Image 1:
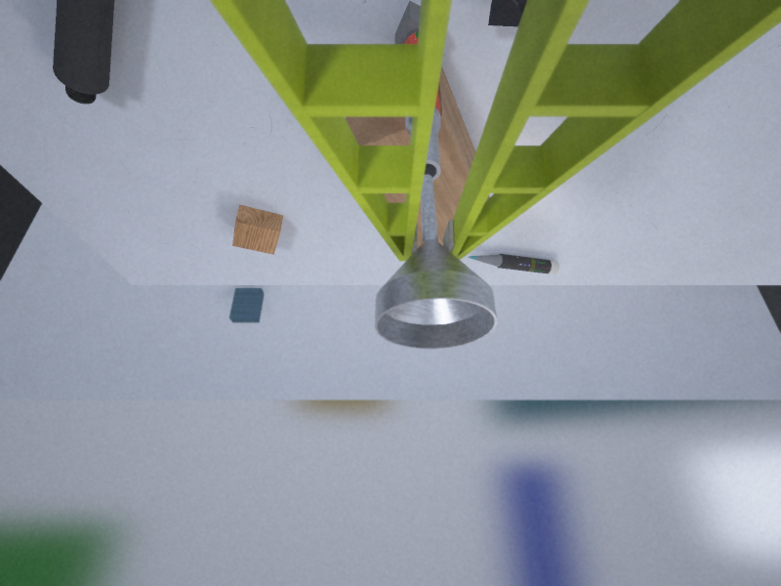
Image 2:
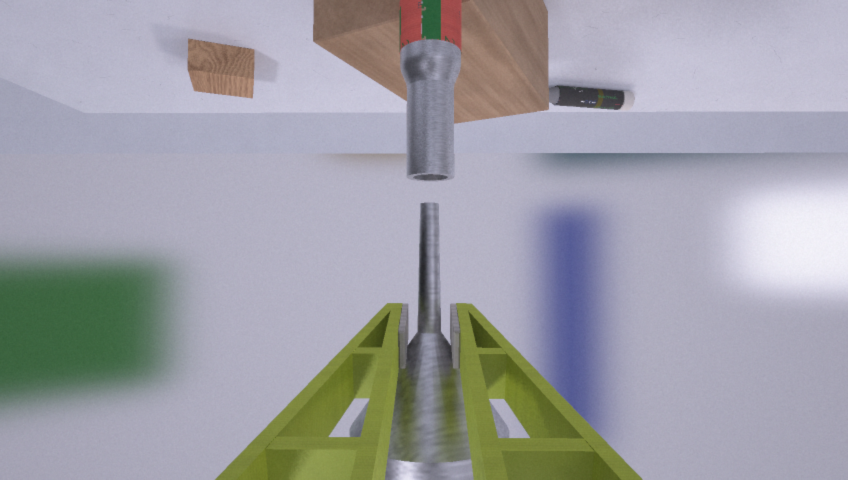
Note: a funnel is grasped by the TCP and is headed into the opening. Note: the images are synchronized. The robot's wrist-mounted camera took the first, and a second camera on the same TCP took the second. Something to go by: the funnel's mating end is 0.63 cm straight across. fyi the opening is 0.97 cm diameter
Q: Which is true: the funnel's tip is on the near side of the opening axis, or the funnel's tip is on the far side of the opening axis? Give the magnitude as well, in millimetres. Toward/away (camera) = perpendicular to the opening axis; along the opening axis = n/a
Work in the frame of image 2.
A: 4 mm to the near side
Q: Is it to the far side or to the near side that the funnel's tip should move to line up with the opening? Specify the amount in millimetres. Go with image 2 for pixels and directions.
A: 4 mm to the far side
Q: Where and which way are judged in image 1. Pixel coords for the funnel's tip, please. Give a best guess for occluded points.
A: (426, 178)
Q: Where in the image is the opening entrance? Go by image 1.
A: (425, 171)
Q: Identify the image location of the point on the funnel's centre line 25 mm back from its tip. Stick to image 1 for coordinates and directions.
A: (429, 225)
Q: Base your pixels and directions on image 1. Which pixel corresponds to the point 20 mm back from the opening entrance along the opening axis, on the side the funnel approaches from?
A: (427, 206)
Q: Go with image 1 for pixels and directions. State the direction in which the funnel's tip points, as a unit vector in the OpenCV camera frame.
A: [0.00, -0.87, 0.49]
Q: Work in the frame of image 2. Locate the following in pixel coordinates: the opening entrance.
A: (430, 177)
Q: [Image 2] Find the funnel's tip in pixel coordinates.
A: (429, 203)
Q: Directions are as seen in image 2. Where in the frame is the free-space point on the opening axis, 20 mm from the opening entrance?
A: (430, 249)
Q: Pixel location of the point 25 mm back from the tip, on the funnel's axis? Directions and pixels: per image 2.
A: (429, 296)
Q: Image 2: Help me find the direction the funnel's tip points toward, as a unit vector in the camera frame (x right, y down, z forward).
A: [0.00, -1.00, 0.04]
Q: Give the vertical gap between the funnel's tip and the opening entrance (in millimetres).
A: 8
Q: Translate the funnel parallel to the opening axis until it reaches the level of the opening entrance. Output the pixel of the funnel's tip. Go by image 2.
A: (429, 175)
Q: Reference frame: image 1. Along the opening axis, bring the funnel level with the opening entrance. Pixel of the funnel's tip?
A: (425, 165)
